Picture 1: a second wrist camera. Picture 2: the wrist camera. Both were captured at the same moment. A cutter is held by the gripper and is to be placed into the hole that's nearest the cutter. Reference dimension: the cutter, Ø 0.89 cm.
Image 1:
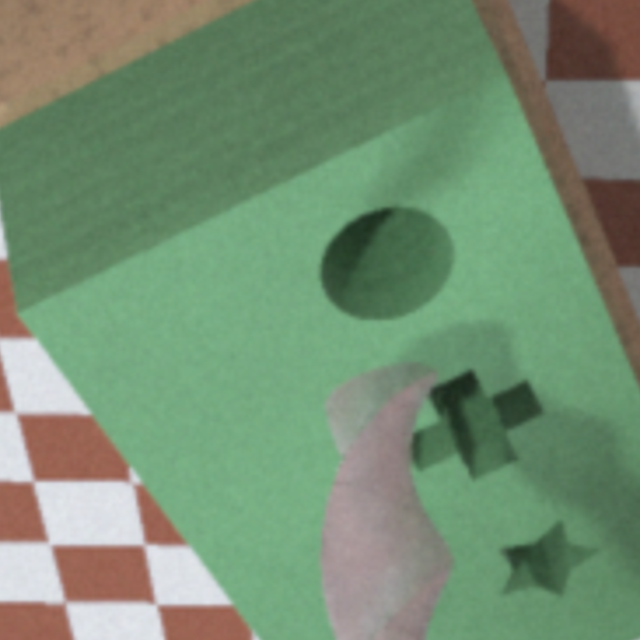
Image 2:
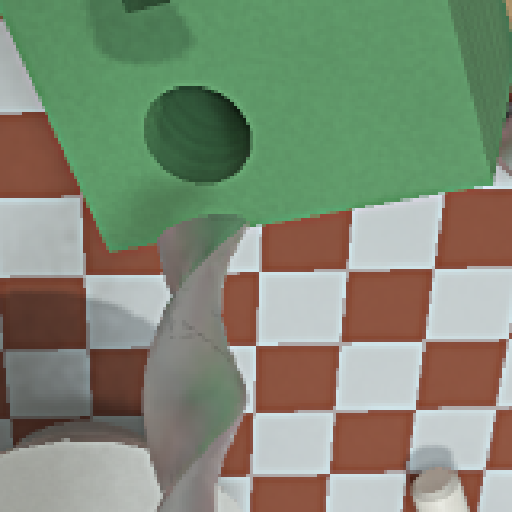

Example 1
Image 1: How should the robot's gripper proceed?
Tilt the cutter's back end 9° to the right and 9° further from the camera, pivoting on its leading end. Move the cutter 4 mm to the right and 1 mm further from the camera. Then slide it straight in.
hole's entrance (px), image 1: (387, 265)
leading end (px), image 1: (380, 391)
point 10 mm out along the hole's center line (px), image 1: (417, 345)
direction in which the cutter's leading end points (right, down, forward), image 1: [-0.05, -0.67, 0.74]
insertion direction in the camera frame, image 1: [-0.24, -0.73, 0.64]
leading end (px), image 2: (202, 233)
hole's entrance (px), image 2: (197, 136)
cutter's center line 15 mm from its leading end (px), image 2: (197, 354)
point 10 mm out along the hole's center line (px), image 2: (173, 194)
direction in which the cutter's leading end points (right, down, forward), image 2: [0.05, -0.82, 0.57]
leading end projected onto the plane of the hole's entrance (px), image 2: (236, 144)
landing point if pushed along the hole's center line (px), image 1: (338, 269)
